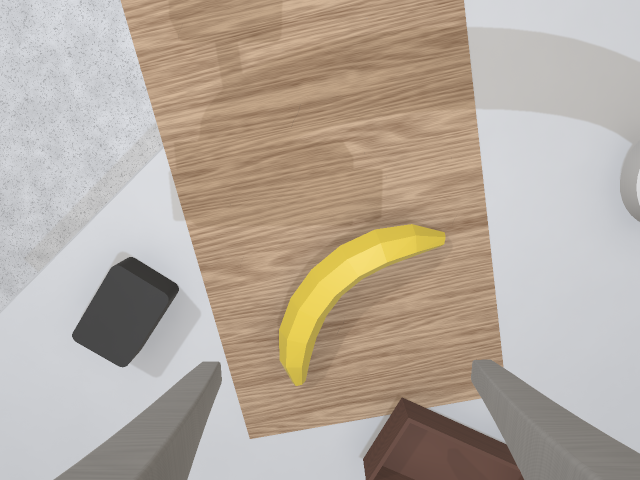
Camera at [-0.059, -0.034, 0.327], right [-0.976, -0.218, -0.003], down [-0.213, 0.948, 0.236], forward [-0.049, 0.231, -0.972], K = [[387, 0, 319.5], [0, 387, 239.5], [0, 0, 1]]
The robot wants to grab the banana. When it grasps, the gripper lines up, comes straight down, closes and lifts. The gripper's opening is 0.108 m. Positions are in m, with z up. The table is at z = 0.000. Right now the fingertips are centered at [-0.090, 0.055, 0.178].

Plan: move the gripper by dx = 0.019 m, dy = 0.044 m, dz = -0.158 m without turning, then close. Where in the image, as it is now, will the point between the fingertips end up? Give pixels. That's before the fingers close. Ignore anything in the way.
[301, 306]

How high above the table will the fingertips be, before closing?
0.019 m

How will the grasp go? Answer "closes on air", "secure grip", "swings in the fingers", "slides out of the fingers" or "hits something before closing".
slides out of the fingers
